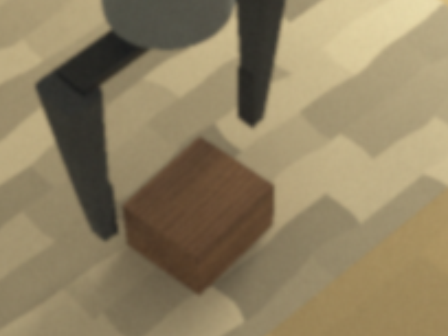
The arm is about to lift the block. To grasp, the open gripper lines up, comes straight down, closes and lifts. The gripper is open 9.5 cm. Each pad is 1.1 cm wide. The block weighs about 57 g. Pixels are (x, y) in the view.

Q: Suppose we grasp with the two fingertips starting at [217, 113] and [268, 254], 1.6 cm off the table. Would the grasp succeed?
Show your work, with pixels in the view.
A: Way in: clear.
The fingers overlap it by 1.7 cm from their tips.
They meet a corner or a slope.
That's too steep for friction to hold.
Answer: No
